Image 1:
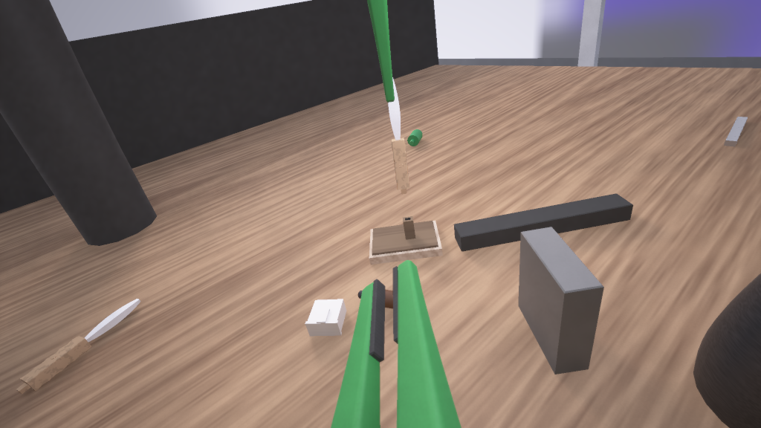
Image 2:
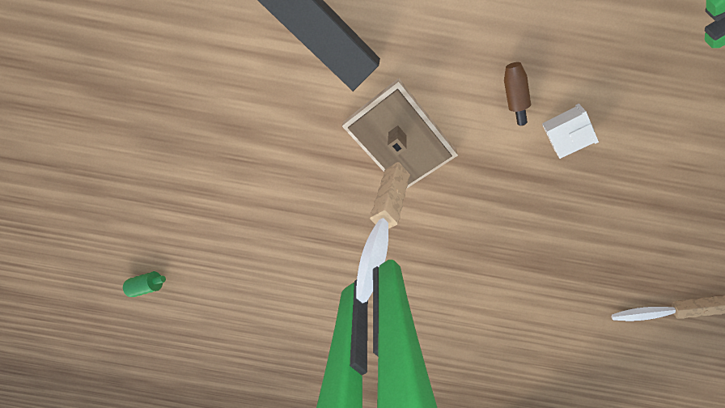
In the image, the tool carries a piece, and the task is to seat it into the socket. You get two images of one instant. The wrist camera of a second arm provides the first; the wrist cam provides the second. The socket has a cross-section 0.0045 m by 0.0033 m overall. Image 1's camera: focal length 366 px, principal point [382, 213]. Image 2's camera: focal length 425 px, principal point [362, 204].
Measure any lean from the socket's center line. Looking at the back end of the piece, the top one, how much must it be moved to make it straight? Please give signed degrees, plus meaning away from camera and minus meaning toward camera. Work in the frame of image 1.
-9°
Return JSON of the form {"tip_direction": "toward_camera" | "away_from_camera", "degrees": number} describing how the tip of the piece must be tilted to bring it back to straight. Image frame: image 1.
{"tip_direction": "away_from_camera", "degrees": 9}
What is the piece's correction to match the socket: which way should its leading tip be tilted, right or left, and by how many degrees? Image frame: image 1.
Right, 2 degrees
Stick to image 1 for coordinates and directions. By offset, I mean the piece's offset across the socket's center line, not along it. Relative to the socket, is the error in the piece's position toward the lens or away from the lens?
Toward the lens
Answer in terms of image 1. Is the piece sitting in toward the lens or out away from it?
in
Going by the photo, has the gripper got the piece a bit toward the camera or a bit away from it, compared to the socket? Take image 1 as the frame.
A bit toward the camera, 1.7 mm.
